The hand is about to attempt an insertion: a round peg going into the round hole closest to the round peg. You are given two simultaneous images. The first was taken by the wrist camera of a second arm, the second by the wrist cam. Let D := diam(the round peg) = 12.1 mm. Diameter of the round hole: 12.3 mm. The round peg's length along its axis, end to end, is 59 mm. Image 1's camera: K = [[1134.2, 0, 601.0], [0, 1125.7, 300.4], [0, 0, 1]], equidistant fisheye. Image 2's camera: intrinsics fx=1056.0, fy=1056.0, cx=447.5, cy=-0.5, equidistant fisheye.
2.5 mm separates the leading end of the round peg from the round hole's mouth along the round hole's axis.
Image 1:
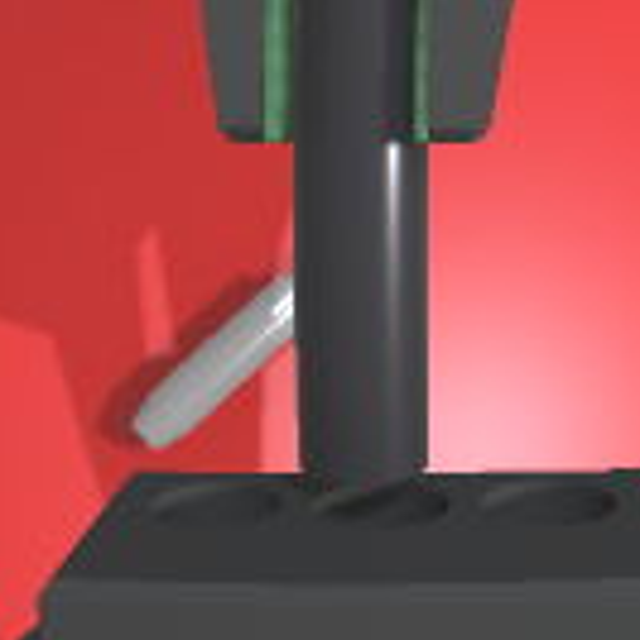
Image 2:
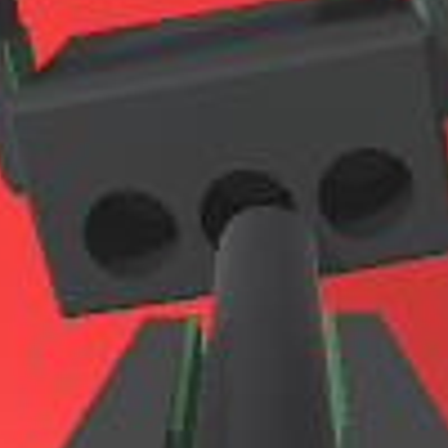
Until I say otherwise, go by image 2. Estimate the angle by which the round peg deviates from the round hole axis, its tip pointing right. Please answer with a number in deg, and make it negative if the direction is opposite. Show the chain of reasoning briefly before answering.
Tip at (267, 250)
30 mm back along its center line: (265, 369)
If it were straight, that would be at (265, 369)
The difference has a component of 0.0 px left
At about 10.25 px/mm, that's 0.0 / 10.25 = 0.0 mm
Its rear end leans asin(0.0 / 30) = 0° that way
Answer: 0

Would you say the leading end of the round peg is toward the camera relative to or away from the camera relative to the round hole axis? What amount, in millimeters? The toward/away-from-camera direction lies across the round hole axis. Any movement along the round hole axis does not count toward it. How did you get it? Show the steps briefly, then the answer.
Image 2: tip at (267, 250), round hole at (247, 216)
Image 1: tip at (364, 464), round hole at (381, 504)
Let g be the gap along the axis, d the offset away from image 2's camera, and s the offset to the right in image 2
s ≈ 2.7 mm
In image 2 it looks 4.1 mm out along the axis: 0.36 g + 0.93 d - 0.03 s = 4.1
In image 1 it looks 3.7 mm out along the axis: 0.94 g + 0.32 d + 0.1 s = 3.7
Solving: g = 2.4 mm, d = 3.6 mm
Answer: away, 3.6 mm

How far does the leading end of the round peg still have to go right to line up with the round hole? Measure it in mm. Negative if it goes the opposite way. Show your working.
Tip at (267, 250), round hole at (247, 216)
Gap along the axis ≈ 2.5 mm
Pushed straight in, it lands at (267, 243)
Its miss has a component of 21.2 px right
Scale that way ≈ 7.96 px/mm
Offset = 21.2 / 7.96 = 2.7 mm
Answer: -2.7
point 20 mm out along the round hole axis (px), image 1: (377, 284)
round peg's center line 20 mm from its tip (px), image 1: (360, 250)
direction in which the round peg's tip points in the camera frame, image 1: [-0.02, 0.99, 0.16]
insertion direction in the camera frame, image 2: [-0.15, -0.16, 0.97]
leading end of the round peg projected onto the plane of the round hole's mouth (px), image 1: (364, 489)
